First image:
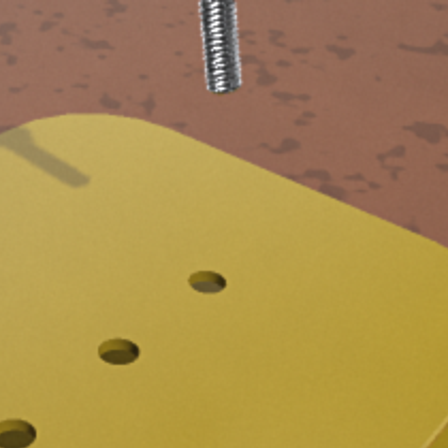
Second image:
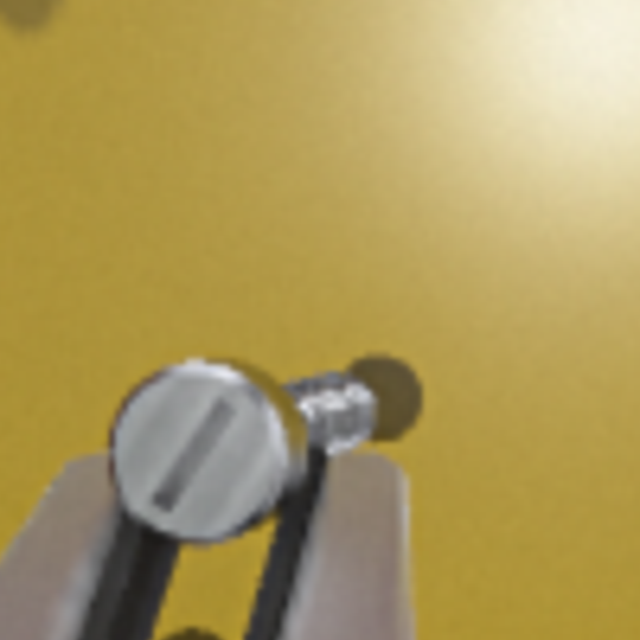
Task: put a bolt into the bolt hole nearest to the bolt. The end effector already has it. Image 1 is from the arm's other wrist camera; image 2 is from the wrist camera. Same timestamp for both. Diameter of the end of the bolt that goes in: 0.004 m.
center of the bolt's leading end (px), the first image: (224, 87)
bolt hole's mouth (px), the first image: (207, 281)
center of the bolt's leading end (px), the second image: (337, 412)
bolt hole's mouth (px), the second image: (378, 398)
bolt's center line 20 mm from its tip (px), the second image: (211, 450)
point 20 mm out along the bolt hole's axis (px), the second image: (349, 446)
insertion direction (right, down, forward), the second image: [-0.08, -0.10, 0.99]
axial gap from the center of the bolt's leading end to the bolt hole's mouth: 24.6 mm
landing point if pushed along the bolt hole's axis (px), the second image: (375, 358)
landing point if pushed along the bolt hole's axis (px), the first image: (206, 271)

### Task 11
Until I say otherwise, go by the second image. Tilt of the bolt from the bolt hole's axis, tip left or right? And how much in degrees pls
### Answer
right, 10°

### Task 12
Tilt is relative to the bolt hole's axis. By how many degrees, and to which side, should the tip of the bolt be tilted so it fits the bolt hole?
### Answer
10° to the left

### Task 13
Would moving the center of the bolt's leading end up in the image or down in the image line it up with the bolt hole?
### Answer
down

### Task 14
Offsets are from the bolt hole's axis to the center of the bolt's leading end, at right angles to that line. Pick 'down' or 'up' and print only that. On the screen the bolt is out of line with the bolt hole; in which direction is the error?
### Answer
up

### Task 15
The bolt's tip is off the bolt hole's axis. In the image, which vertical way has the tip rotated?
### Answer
Down
